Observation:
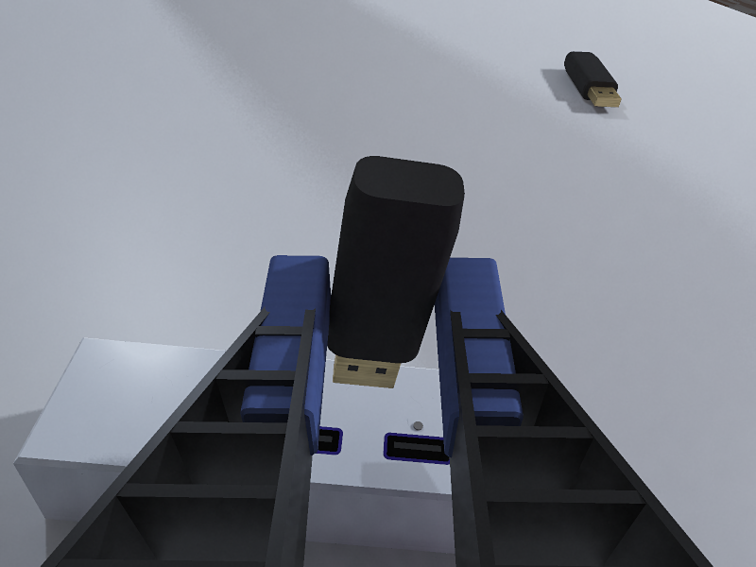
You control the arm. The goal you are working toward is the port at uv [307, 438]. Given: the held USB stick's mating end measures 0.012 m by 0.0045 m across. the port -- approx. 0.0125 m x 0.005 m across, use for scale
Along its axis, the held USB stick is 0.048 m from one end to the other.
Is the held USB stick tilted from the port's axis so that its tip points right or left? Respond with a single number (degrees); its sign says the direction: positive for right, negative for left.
-4
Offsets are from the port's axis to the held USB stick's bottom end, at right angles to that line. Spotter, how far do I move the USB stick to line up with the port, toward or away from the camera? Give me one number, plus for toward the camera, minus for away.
+6.3 mm
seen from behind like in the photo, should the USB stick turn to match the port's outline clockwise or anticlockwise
clockwise
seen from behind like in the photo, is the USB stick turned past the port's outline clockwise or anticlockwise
anticlockwise
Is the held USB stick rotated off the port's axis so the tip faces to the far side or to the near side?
Far side
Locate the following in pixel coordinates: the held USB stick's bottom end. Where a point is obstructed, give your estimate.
(363, 376)
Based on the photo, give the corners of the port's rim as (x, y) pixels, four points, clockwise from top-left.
(278, 425), (340, 430), (337, 452), (274, 446)
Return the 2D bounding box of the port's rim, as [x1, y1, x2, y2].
[274, 425, 340, 452]
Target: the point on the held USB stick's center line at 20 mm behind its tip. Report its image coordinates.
(378, 311)
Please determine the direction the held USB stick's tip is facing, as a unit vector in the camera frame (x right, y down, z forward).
[-0.15, 0.67, 0.72]
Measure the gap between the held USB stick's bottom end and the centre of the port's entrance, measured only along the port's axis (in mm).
12.3
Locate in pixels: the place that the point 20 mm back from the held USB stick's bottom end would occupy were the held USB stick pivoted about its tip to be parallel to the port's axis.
(370, 303)
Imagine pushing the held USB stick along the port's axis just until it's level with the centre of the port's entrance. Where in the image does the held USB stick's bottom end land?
(359, 414)
